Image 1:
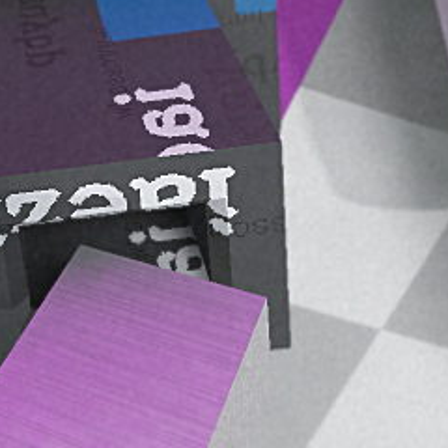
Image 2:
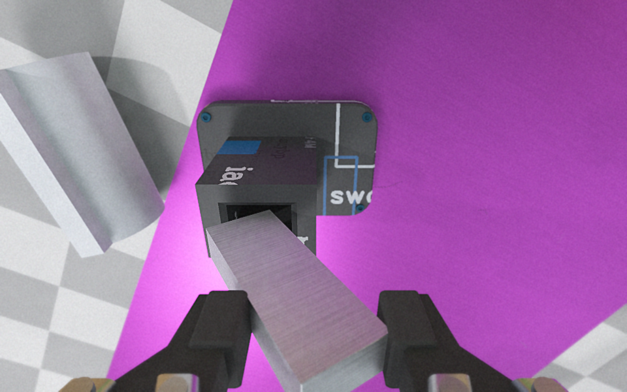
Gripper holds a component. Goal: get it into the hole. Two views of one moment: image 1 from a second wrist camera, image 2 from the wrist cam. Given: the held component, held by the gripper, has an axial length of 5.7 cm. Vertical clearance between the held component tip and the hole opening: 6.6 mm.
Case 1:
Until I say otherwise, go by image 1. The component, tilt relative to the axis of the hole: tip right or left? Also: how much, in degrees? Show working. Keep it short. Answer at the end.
Tip at [173, 310]
10 mm back along its center line: [138, 380]
If it were straight, that would be at [194, 385]
The difference has a component of 52.7 px left
At about 10.07 px/mm, that's 52.7 / 10.07 = 5.2 mm
Its tail end leans asin(5.2 / 10) = 31° that way, so its tip points right
So: right, 31°
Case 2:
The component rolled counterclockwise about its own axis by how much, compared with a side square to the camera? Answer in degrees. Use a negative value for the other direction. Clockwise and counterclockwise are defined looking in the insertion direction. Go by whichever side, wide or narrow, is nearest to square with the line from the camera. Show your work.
Across its tip, its midline runs from [86, 283] to [269, 339]
Square to the camera, that would run from [89, 257] to [263, 367]
So it's rolled about 23° counterclockwise
So: +23
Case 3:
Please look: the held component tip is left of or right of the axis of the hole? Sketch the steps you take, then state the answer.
Tip at [173, 310], hole at [118, 269]
Gap along the axis ≈ 6.6 mm
Pushed straight in, it lands at [161, 267]
Its miss has a component of 42.1 px right
Scale that way ≈ 8.72 px/mm
Offset = 42.1 / 8.72 = 4.8 mm
So: right
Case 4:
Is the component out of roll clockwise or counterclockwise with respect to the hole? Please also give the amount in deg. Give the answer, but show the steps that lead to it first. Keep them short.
Across its tip, its midline runs from [86, 283] to [269, 339]
Matched to the hole, that would run from [86, 283] to [269, 339]
So it's rolled about 0°
So: 0°
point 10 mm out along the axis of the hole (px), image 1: [133, 336]
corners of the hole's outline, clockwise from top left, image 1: [18, 237], [209, 214], [216, 300], [32, 322]
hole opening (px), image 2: [259, 223]
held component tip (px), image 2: [240, 233]
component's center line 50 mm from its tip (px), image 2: [328, 349]
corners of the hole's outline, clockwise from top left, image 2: [224, 207], [290, 207], [291, 238], [229, 238]
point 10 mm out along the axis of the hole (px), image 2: [254, 241]
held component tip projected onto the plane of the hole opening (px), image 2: [244, 222]
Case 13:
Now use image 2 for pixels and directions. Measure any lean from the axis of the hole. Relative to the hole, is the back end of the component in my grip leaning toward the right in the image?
Yes
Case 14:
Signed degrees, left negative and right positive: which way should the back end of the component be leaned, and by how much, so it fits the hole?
-30°
